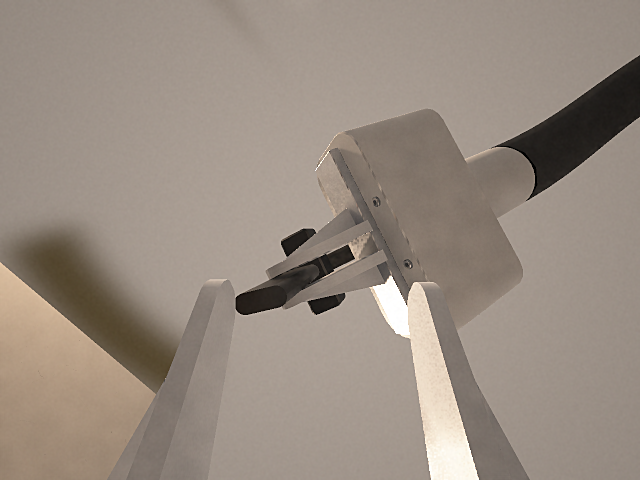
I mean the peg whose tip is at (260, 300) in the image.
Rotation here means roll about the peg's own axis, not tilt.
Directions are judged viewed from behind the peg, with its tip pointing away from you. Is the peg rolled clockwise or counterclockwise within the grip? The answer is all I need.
counterclockwise
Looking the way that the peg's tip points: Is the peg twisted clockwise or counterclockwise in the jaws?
counterclockwise
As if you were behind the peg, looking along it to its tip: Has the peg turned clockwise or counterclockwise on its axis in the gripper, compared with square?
counterclockwise
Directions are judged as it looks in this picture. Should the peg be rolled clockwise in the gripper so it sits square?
no
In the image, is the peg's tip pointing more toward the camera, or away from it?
toward
